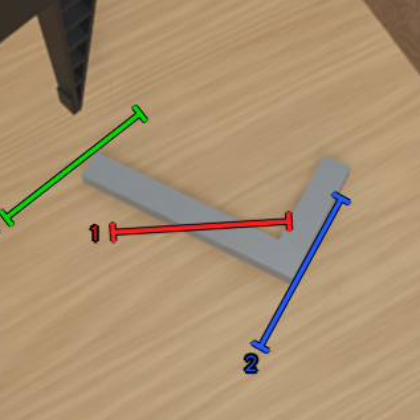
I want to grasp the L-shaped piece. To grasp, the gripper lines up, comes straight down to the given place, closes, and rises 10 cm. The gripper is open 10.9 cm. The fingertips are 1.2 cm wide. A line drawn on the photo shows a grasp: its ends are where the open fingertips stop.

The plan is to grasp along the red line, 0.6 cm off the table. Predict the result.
A finger hits the L-shaped piece on the way in.
